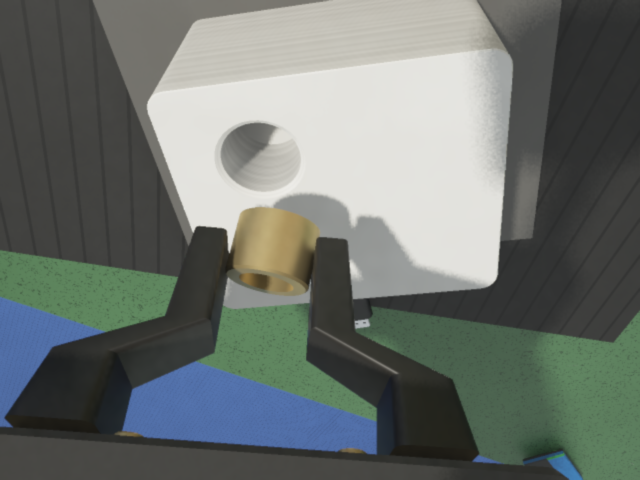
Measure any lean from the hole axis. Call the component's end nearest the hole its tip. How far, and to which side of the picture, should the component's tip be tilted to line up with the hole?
4° to the left
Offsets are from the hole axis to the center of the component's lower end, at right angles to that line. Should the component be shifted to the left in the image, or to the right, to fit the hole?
It should be shifted to the left.
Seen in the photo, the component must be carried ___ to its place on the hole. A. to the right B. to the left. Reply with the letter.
B
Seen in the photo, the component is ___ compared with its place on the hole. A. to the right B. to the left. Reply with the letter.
A
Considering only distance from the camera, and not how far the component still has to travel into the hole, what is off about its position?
It is too far from the camera
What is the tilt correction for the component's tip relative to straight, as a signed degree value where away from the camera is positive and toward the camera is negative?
+30°
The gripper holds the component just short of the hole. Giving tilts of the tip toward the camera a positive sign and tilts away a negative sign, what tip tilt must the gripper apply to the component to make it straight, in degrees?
-30°
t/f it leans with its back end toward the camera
false
